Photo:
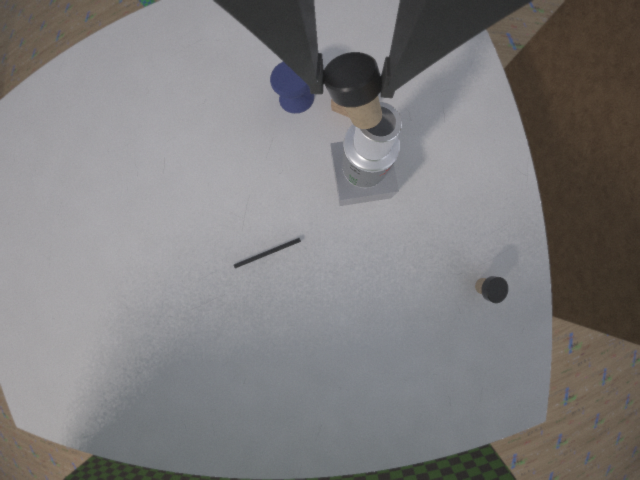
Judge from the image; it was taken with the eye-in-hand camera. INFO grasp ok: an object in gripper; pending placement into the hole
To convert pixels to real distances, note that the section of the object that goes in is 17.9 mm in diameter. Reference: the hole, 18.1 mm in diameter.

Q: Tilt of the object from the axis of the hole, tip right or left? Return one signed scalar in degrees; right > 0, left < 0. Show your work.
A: Tip at (366, 116)
30 mm back along its center line: (352, 77)
If it were straight, that would be at (372, 89)
The difference has a component of 22.9 px left
At about 2.29 px/mm, that's 22.9 / 2.29 = 10.0 mm
Its top leans asin(10.0 / 30) = 19° that way, so its tip points right
Final answer: 19
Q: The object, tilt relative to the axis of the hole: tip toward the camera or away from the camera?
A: Toward
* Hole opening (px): (379, 120)
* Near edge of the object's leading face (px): (362, 128)
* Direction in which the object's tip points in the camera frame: [0.33, 0.25, 0.91]
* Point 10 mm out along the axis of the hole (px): (382, 113)
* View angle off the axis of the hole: 24 deg
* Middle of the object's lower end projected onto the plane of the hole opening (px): (365, 120)
